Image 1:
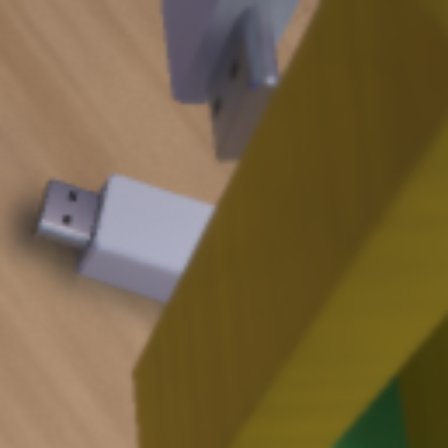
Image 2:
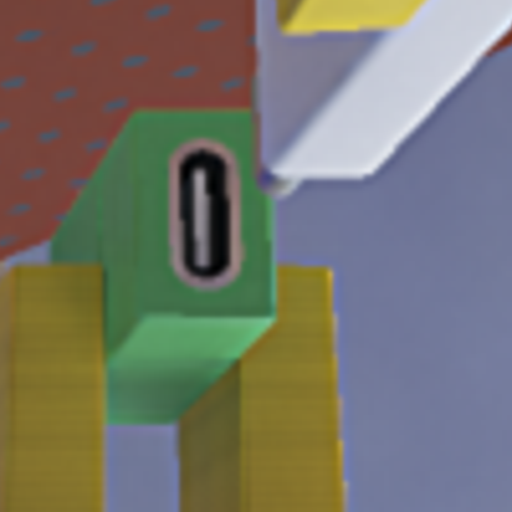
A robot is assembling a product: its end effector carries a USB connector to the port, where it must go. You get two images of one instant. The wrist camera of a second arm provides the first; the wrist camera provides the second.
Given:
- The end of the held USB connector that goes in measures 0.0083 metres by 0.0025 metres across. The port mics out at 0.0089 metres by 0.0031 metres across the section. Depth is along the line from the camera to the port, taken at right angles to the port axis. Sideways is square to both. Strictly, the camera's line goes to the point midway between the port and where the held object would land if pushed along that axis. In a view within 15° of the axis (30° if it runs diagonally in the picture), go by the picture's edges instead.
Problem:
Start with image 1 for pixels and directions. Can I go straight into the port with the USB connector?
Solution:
Yes. It's lined up and straight, so push it straight in.
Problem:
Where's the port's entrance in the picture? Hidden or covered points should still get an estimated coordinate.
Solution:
x=266, y=279
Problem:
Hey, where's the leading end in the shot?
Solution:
x=247, y=124
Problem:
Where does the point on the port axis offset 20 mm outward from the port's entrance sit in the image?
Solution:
x=236, y=55
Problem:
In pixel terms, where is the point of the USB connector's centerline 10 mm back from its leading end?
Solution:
x=233, y=15
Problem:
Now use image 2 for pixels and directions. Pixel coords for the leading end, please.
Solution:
x=272, y=133
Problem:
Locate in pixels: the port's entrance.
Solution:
x=204, y=214
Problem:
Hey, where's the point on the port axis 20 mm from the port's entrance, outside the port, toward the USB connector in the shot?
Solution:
x=309, y=82
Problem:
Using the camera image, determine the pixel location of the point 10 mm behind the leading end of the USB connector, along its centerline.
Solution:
x=331, y=59
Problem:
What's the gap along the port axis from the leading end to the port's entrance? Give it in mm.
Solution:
13.5 mm
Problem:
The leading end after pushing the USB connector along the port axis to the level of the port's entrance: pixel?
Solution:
x=204, y=217
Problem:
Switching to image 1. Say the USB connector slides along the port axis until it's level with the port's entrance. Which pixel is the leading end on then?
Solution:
x=267, y=277
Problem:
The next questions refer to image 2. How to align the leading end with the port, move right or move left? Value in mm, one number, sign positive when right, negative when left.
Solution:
0.0
